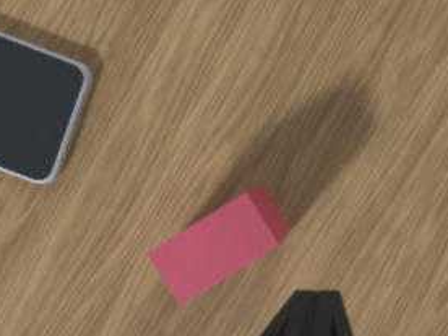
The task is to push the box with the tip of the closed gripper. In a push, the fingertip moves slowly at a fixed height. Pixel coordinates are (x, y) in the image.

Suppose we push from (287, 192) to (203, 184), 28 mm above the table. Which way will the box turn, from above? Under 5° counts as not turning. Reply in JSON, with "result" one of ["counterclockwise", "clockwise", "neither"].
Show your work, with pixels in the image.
In the image, it goes mostly left.
The center of mass is at (224, 240).
The push's line passes above the center of mass.
Pushing left, above the center of mass, turns it counterclockwise.
Answer: {"result": "counterclockwise"}
